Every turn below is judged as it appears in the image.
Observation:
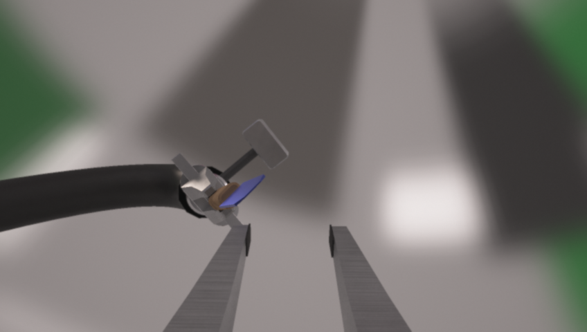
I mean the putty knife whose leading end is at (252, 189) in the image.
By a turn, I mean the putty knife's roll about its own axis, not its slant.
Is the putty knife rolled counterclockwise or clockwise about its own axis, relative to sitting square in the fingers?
counterclockwise
